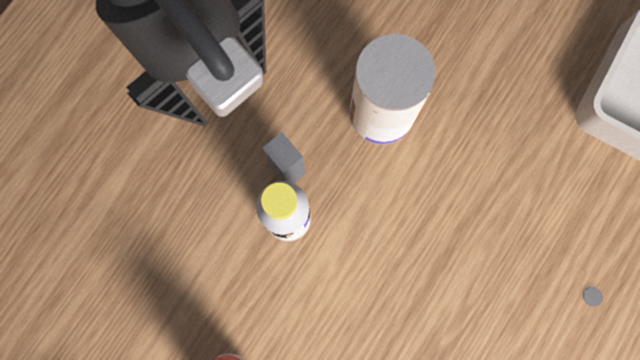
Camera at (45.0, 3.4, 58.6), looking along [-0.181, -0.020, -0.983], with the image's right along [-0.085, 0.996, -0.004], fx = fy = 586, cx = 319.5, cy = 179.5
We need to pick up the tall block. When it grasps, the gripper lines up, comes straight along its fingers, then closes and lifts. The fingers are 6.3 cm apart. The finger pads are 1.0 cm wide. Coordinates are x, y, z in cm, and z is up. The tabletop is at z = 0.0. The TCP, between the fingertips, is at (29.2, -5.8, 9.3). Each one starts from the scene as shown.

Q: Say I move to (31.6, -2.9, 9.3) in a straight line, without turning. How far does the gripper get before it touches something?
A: All the way

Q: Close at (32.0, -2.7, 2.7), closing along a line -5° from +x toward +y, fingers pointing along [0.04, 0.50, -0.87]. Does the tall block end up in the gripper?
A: No.

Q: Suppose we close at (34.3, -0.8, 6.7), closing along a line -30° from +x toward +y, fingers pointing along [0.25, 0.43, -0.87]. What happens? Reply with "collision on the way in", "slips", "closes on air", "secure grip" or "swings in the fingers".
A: collision on the way in

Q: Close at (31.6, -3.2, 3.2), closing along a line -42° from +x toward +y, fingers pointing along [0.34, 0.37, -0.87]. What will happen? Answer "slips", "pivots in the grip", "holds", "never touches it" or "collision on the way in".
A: never touches it

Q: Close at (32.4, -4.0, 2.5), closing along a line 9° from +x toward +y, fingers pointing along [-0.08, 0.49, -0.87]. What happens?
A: The fingers miss it, and close on air.

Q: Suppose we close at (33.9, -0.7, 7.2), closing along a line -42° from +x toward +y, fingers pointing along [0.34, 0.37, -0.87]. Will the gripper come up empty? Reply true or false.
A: false

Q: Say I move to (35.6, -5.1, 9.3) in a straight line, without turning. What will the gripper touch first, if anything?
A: Nothing

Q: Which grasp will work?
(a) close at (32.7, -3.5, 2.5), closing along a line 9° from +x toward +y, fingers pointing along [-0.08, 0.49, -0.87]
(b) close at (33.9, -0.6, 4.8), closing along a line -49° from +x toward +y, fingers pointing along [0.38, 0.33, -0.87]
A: (b)
